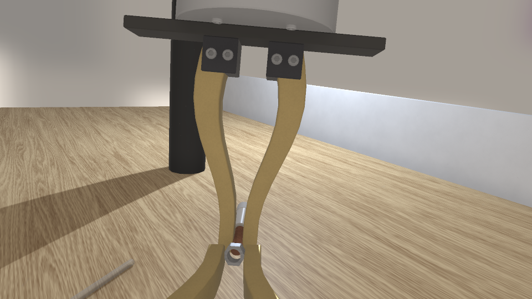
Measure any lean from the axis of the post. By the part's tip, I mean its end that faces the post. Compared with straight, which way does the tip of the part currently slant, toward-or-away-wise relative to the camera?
Away from the camera
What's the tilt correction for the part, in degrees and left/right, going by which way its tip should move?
10° left
